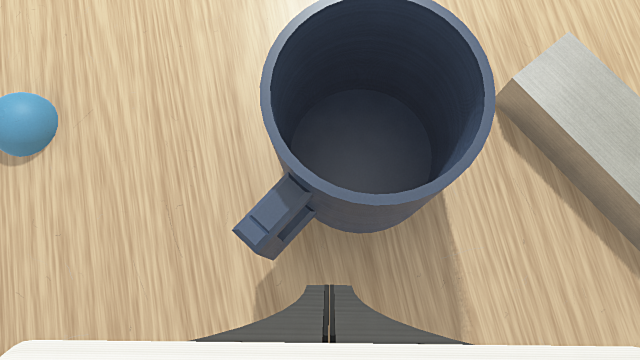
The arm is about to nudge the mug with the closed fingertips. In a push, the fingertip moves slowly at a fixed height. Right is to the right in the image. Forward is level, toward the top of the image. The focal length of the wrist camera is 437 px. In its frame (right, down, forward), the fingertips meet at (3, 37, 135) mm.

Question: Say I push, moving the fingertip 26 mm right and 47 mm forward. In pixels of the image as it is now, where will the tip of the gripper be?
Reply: (406, 153)

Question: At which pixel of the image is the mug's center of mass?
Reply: (356, 145)

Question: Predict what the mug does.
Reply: It slides, and turns counterclockwise by about 20° (seen from above).

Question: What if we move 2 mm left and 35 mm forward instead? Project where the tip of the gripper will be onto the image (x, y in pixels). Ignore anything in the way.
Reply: (321, 186)

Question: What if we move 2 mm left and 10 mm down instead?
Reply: (323, 297)
